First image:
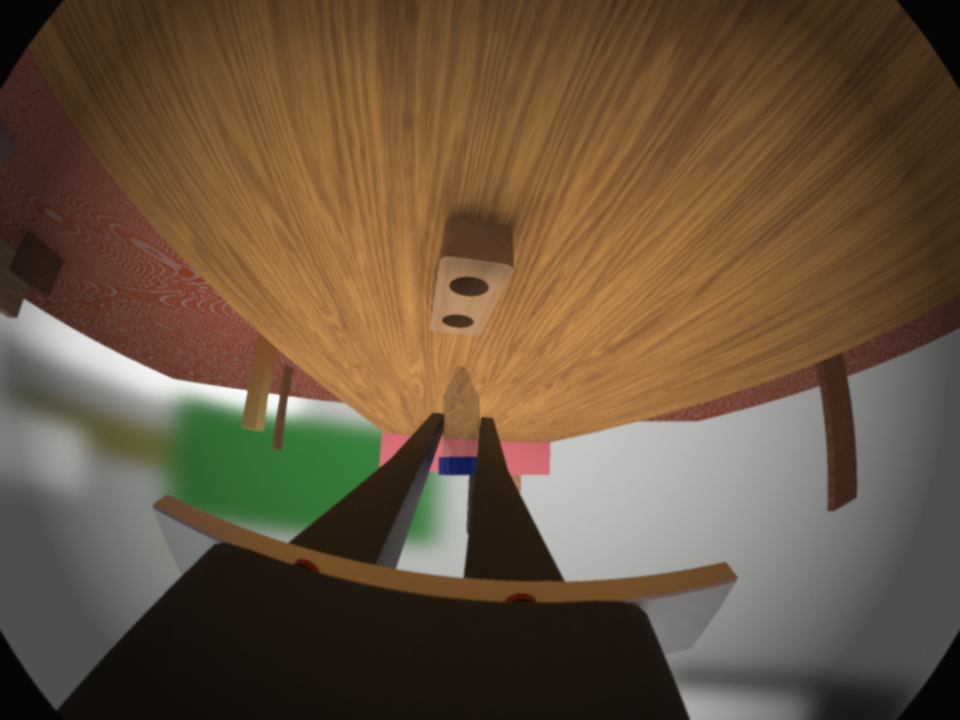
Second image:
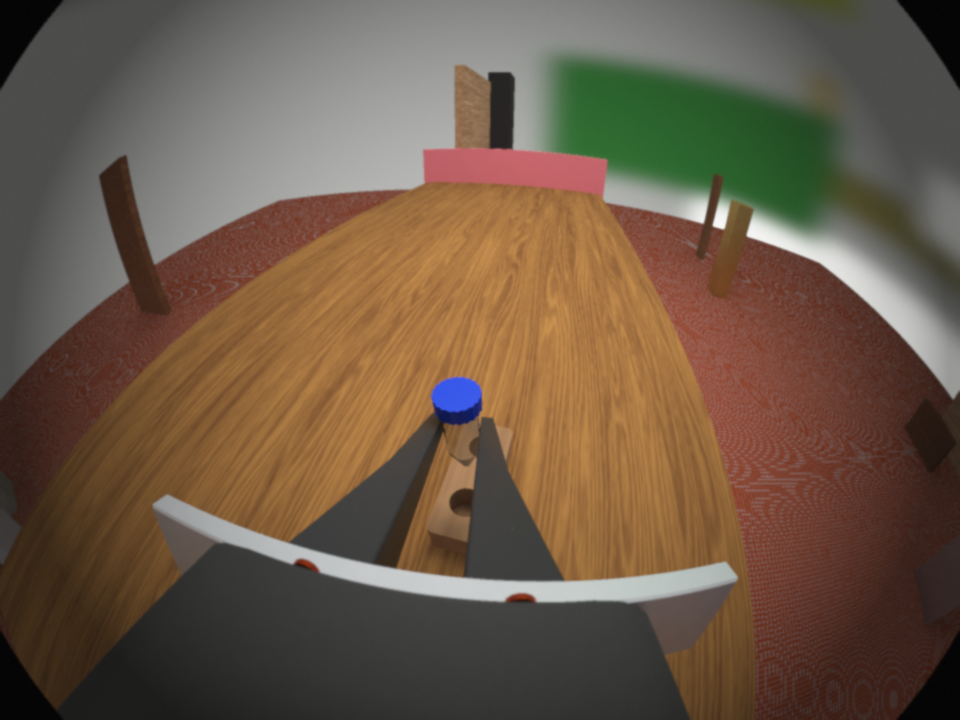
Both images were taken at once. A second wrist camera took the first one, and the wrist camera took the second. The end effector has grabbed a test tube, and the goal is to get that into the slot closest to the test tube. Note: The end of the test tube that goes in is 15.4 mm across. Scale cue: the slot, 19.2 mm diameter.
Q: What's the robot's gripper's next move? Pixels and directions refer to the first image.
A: Tilt the test tube's back end 4° left, pivoting on its tip. Then guide it straight in.
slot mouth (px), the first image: [469, 287]
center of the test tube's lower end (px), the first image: [460, 367]
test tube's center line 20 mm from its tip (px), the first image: [461, 412]
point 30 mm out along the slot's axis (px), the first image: [465, 345]
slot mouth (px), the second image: [465, 502]
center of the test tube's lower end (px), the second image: [466, 463]
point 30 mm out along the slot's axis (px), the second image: [464, 474]
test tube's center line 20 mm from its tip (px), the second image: [462, 437]
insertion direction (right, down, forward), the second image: [-0.01, 0.79, 0.62]
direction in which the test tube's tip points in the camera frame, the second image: [0.06, 0.79, 0.62]
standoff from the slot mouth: 0.0403 m
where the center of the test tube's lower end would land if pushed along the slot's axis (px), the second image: [468, 502]
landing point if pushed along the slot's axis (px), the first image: [466, 286]

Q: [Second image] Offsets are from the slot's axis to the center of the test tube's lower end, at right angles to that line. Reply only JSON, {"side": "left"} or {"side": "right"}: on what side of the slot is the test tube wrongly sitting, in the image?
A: {"side": "right"}

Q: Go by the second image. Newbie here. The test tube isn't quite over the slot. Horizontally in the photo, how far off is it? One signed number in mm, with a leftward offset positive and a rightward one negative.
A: -1.3 mm
